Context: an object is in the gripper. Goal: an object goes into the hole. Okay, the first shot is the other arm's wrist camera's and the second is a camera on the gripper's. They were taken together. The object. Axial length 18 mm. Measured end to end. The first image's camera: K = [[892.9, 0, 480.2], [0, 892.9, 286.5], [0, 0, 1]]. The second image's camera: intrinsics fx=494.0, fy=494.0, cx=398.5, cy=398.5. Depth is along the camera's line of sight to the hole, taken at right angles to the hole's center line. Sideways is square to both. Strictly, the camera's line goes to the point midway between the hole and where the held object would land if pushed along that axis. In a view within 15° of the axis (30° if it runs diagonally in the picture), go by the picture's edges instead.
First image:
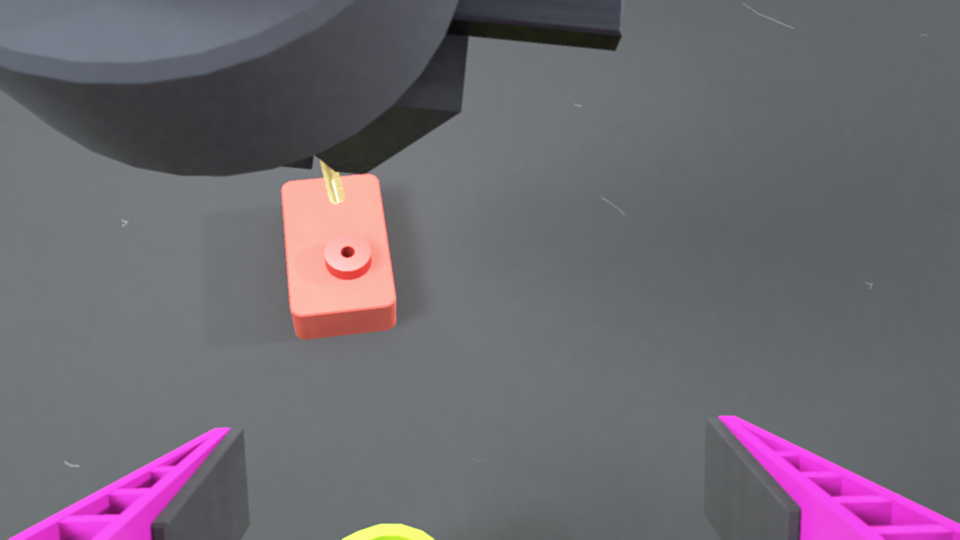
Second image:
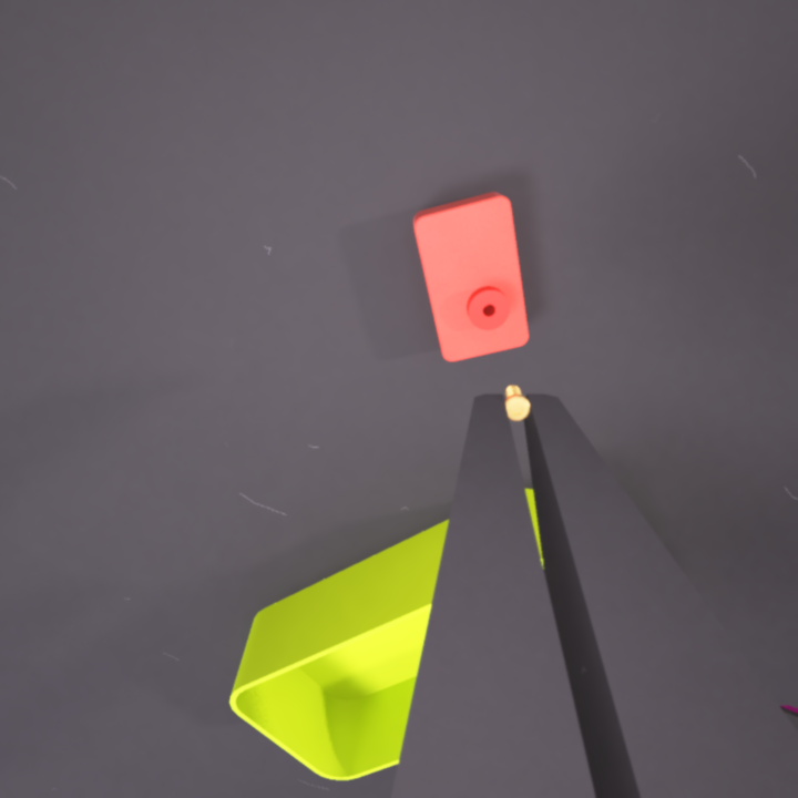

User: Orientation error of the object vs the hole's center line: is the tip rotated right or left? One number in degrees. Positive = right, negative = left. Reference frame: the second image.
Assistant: +2
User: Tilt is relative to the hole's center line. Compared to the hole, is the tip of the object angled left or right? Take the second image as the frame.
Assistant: Right.
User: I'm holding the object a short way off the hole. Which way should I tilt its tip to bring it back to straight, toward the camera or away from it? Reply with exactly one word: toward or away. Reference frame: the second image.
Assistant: toward
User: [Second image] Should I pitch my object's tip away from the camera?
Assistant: No.
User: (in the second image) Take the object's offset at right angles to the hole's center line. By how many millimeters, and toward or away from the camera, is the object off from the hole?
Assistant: 10 mm away from the camera.
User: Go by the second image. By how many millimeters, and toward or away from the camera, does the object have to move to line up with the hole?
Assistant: 10 mm toward the camera.
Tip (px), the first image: (337, 199)
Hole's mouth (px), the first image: (347, 251)
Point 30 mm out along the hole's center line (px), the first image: (341, 188)
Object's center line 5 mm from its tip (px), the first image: (333, 184)
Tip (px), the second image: (513, 392)
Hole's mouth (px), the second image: (489, 310)
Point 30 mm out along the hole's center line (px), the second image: (506, 342)
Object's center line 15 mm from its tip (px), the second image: (516, 405)
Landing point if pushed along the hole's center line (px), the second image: (490, 341)
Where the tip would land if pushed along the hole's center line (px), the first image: (346, 282)
